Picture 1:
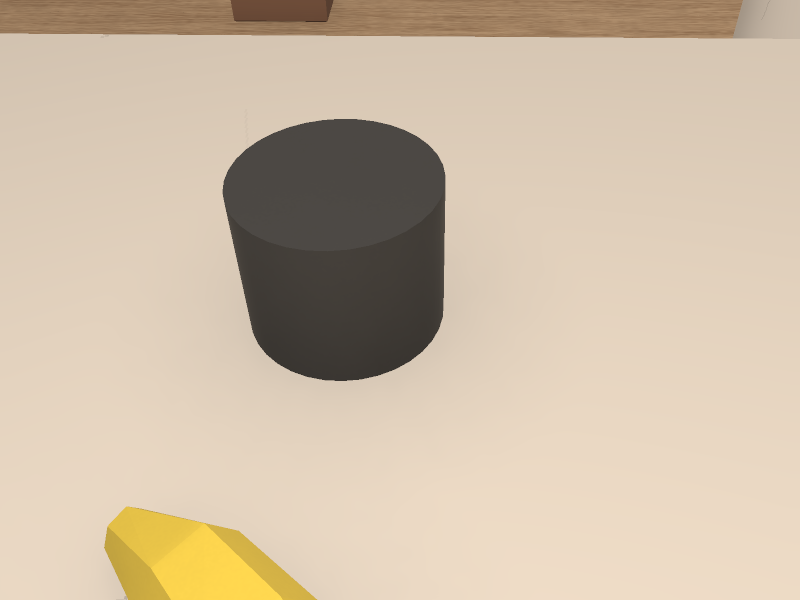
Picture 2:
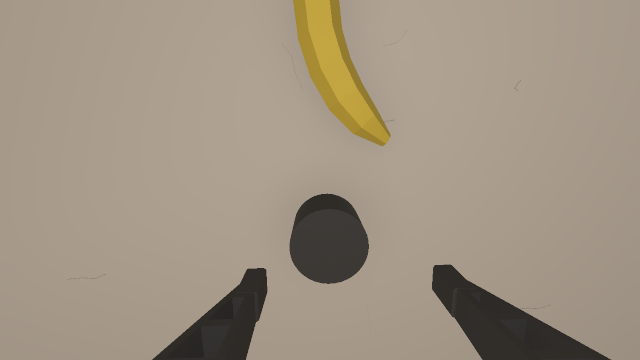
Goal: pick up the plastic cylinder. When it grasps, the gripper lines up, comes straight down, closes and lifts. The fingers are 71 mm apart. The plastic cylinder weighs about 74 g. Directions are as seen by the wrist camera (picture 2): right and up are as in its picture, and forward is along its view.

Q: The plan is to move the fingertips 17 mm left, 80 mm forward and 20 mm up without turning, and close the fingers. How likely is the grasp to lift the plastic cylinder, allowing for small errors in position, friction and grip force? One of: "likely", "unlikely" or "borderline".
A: borderline
